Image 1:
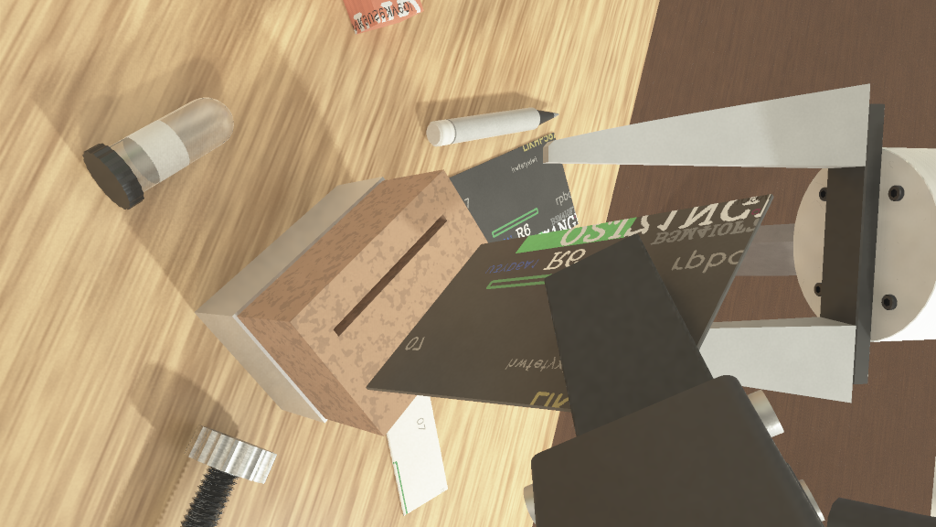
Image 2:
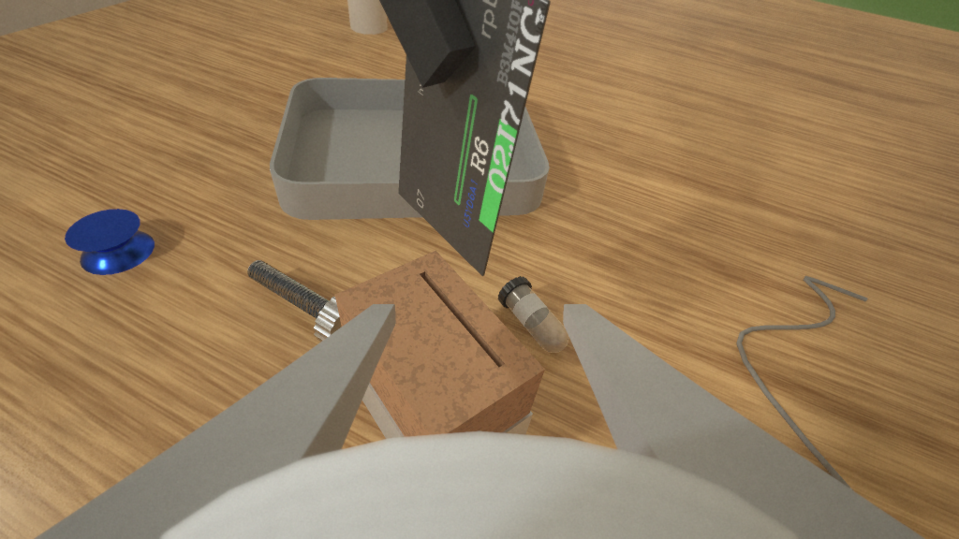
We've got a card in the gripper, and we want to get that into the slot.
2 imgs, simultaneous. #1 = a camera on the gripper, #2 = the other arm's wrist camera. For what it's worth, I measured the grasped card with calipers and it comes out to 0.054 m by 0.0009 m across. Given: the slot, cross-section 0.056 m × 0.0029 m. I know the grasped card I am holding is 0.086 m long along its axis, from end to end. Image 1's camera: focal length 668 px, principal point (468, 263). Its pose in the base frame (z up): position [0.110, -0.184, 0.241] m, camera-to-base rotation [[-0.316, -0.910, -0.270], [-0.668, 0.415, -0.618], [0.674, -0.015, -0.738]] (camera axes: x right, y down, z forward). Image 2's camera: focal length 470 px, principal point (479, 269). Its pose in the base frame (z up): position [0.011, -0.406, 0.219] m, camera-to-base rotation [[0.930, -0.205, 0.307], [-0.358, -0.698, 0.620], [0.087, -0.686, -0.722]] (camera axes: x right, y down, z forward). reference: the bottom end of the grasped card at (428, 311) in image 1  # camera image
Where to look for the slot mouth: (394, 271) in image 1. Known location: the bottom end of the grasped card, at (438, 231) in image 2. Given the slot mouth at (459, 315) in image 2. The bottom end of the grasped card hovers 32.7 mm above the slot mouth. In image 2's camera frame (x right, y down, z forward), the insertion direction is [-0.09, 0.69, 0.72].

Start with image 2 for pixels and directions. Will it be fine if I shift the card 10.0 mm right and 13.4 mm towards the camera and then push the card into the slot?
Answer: Not yet. Tilt the card's back end 4 degrees left and 3 degrees towards the camera, pivoting on its leading end. Then make that move, and slide it straight in.
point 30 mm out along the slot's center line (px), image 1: (456, 270)
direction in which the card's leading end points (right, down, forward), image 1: [-0.63, 0.09, 0.77]
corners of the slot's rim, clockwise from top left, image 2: (419, 274), (425, 271), (505, 363), (498, 367)
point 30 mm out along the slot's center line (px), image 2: (463, 264)
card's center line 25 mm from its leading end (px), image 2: (445, 174)
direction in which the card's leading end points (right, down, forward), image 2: [-0.16, 0.72, 0.68]
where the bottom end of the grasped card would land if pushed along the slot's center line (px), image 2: (436, 289)
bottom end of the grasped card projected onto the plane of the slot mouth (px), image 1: (360, 307)
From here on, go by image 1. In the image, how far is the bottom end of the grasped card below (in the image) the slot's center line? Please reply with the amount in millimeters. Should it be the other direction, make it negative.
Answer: 11.4
